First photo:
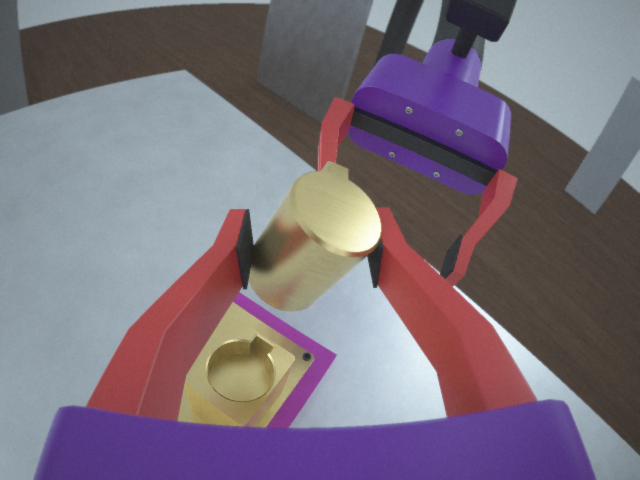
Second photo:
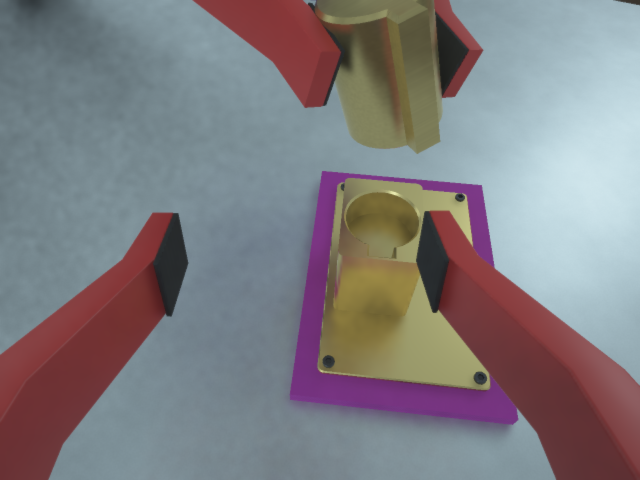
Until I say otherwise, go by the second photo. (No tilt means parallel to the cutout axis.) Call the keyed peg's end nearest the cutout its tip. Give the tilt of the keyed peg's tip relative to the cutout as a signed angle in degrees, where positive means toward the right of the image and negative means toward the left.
+17°

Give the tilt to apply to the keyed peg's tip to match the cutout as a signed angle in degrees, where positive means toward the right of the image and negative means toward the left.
-17°

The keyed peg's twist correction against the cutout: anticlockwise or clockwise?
The twist correction is clockwise.

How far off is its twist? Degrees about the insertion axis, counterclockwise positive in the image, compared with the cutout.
+31

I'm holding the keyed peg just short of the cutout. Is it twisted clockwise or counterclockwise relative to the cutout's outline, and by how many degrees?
Counterclockwise, 31 degrees.

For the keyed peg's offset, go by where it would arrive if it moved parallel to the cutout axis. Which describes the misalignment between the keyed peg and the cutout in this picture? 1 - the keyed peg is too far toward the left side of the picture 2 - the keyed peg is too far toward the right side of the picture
1

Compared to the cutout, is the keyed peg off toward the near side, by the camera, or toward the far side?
Toward the near side, 16.9 mm.

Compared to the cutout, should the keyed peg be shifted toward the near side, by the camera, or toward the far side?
Toward the far side, 16.9 mm.

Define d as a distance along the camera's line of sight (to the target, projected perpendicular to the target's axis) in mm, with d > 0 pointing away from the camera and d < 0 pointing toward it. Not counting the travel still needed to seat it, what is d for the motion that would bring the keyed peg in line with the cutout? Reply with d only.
16.9
